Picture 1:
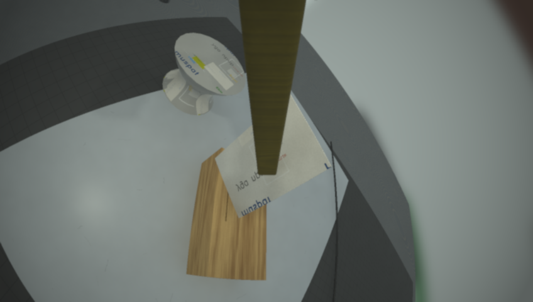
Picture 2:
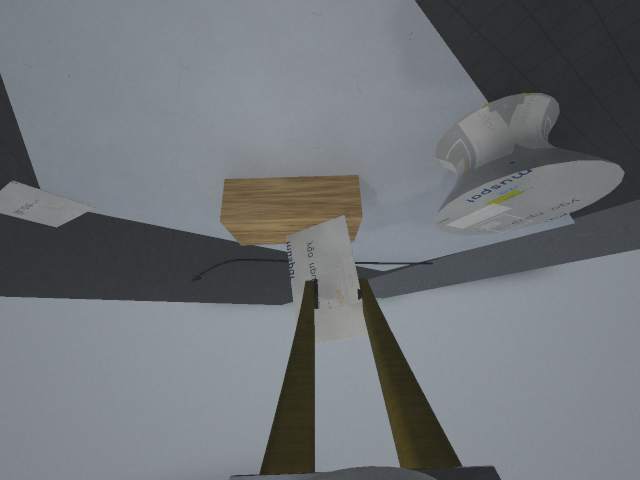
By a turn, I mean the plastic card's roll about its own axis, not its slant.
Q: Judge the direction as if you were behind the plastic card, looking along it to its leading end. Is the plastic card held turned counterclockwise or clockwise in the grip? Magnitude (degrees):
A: Counterclockwise, 28°
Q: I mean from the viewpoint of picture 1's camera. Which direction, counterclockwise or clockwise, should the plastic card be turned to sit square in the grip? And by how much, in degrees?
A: Clockwise, 28°
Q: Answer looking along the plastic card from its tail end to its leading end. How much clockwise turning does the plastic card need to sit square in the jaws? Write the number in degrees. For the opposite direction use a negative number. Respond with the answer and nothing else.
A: 28
